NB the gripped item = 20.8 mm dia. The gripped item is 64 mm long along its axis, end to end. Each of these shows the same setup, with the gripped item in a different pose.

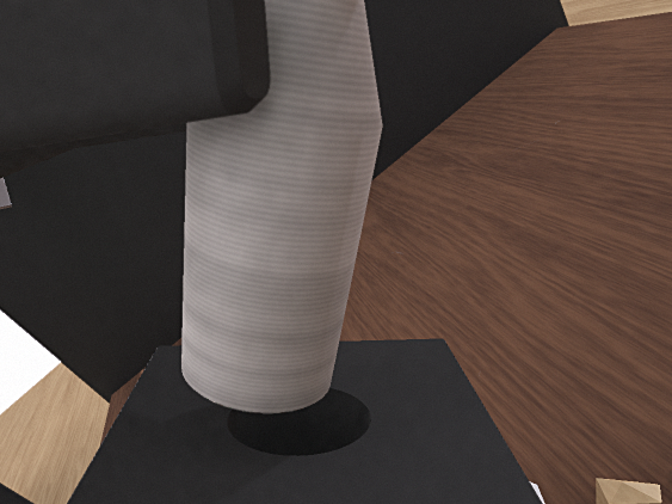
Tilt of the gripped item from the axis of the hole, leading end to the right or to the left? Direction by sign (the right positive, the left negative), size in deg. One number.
-9.4

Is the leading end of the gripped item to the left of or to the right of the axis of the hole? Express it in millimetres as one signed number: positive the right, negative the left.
-6

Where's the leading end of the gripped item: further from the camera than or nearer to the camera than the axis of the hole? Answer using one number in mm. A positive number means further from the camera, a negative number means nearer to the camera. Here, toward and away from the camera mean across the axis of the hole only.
-2

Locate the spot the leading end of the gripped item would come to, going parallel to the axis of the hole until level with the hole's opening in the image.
[260, 425]

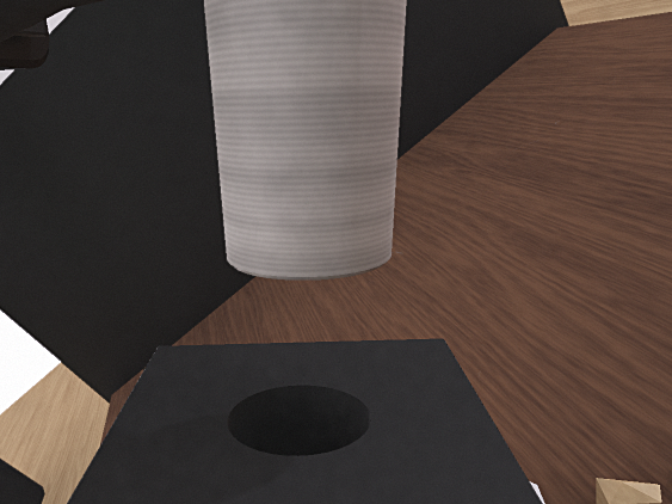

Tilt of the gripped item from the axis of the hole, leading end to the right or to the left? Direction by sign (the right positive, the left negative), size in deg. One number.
-0.2

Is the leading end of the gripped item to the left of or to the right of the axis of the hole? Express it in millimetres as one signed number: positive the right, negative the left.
2

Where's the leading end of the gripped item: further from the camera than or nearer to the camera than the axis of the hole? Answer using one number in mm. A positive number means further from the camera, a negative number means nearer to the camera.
-1

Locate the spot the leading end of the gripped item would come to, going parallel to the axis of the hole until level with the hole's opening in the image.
[312, 420]

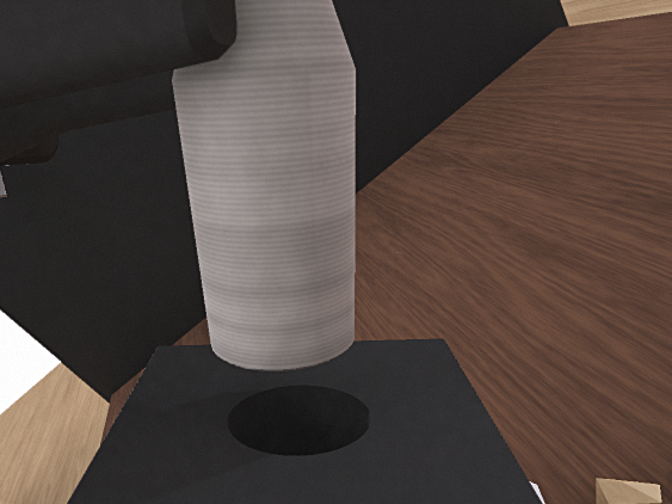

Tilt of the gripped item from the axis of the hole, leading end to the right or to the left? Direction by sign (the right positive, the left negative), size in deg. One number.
1.3

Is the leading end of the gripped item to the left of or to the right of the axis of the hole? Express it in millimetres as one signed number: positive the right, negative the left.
-2

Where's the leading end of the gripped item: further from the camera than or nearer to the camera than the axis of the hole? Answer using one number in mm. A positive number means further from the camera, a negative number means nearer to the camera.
3

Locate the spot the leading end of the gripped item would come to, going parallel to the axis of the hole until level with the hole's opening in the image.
[286, 408]

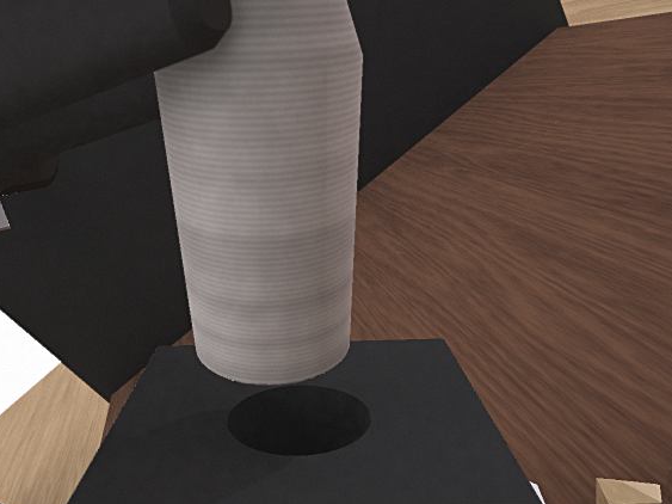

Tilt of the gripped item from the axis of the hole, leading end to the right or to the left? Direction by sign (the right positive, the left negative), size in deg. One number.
-0.4

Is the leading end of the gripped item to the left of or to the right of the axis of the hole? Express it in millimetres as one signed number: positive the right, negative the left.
-3

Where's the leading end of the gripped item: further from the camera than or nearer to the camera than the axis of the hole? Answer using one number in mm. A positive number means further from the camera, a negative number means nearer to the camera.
-2

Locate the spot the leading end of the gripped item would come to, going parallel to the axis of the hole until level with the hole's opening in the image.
[277, 425]

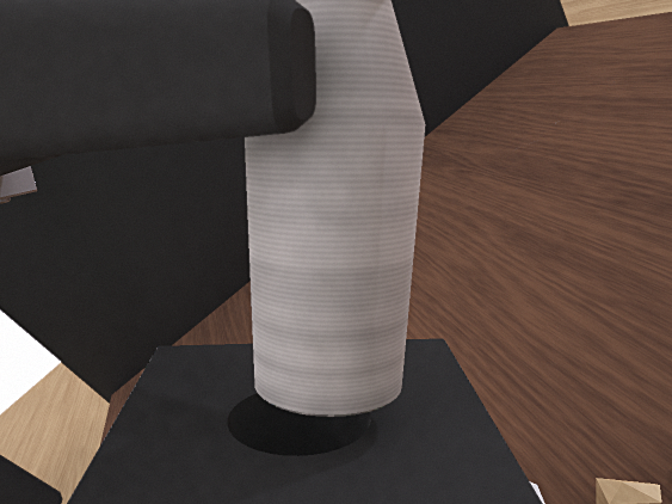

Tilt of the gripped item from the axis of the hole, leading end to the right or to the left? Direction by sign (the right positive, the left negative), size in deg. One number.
-1.5

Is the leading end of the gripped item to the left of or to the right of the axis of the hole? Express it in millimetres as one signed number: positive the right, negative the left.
4

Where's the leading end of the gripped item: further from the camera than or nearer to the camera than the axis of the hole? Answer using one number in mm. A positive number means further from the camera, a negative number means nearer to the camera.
-2

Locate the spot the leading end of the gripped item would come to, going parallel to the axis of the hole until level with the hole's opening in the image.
[327, 422]

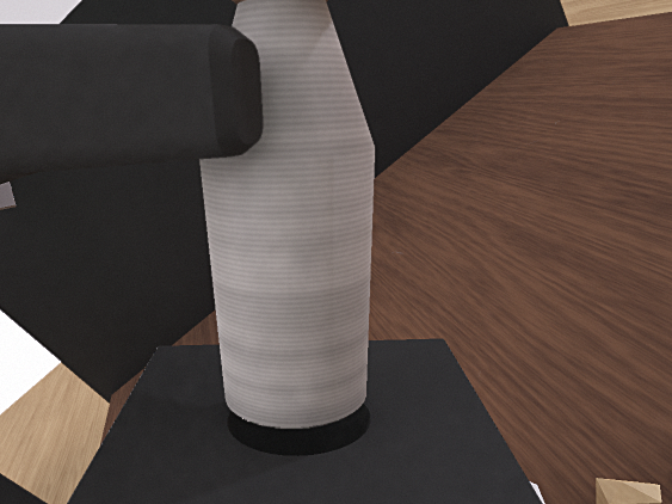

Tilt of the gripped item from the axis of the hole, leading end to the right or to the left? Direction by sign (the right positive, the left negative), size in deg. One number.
0.0

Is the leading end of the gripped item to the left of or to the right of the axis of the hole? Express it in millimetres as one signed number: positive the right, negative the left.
0

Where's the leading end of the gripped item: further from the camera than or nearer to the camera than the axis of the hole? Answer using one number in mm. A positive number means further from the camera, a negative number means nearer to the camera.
0

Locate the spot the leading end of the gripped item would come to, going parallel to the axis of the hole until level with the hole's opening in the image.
[296, 416]

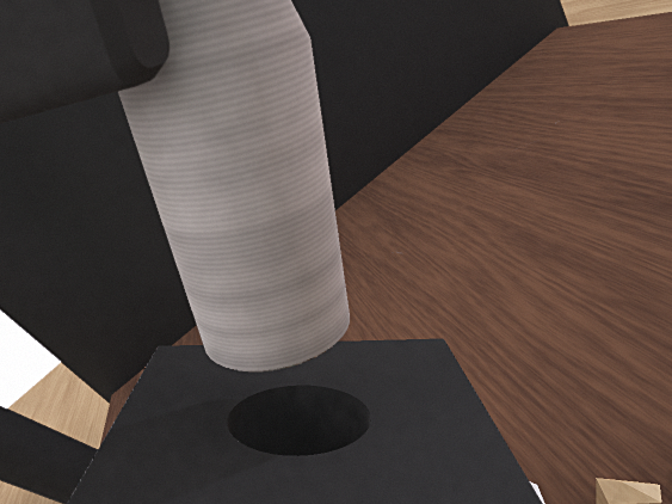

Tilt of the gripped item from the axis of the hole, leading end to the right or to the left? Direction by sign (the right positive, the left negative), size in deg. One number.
9.2

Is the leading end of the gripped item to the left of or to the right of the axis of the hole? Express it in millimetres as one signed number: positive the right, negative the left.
-3

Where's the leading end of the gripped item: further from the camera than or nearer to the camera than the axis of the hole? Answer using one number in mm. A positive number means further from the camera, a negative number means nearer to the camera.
1

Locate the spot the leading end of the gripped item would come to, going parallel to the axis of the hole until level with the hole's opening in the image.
[281, 414]

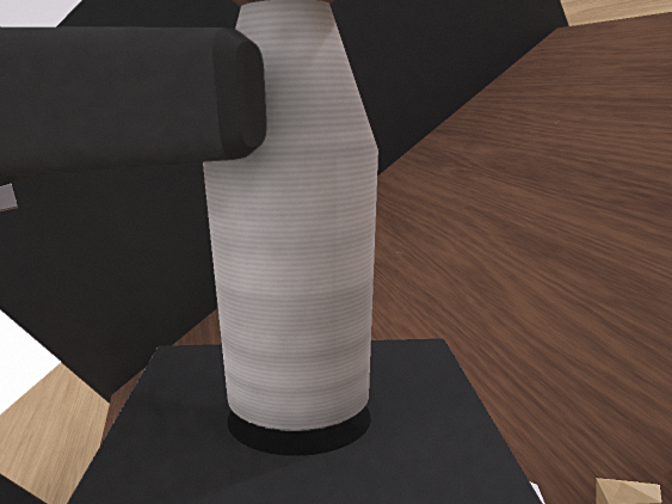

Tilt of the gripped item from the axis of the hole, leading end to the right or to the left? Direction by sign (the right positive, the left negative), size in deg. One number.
0.0

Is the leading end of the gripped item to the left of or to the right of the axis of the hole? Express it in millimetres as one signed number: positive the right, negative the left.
0

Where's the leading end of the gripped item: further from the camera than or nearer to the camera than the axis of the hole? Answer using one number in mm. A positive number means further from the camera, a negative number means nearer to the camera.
0

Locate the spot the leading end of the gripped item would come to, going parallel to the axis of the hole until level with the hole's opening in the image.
[298, 416]
